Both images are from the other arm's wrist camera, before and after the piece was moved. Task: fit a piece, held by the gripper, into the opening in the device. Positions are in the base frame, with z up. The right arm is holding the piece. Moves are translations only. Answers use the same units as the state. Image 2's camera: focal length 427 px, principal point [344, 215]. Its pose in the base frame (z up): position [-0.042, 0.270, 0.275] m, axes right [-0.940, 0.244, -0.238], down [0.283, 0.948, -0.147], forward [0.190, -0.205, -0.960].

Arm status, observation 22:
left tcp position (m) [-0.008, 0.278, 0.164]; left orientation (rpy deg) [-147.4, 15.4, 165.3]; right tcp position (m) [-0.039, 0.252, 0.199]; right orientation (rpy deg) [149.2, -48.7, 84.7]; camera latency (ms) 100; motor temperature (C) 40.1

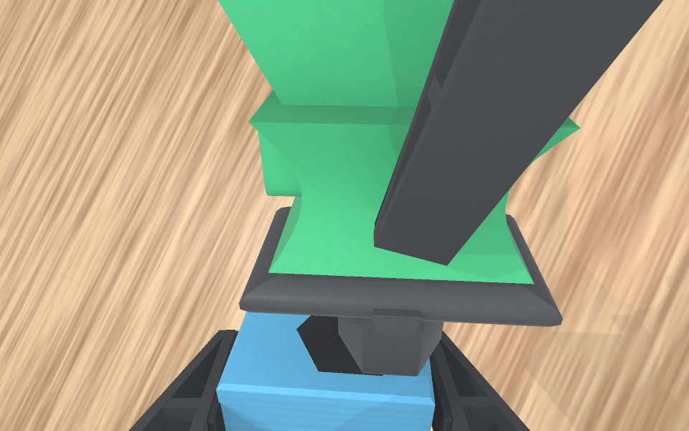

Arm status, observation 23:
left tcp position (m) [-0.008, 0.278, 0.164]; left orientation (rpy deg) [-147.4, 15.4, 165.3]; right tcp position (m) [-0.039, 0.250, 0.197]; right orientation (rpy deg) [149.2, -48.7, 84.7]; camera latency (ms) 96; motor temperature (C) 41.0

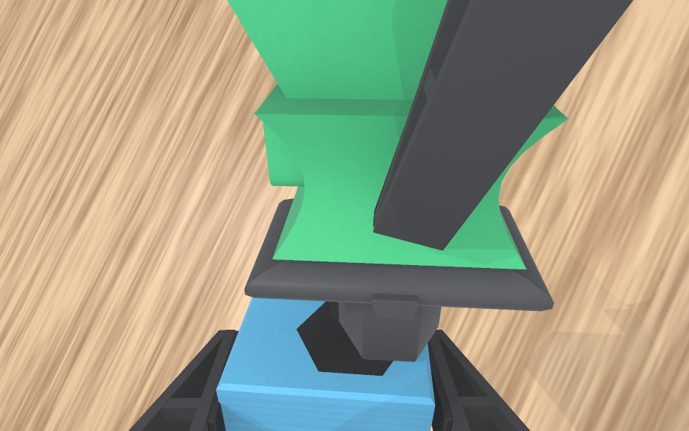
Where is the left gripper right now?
[-0.008, 0.278, 0.164]
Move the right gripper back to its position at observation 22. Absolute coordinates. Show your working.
Now at [-0.039, 0.250, 0.197]
Move by [0.000, 0.002, 0.002]
x: -0.039 + 0.000 = -0.039
y: 0.250 + 0.002 = 0.252
z: 0.197 + 0.002 = 0.199
=> [-0.039, 0.252, 0.199]
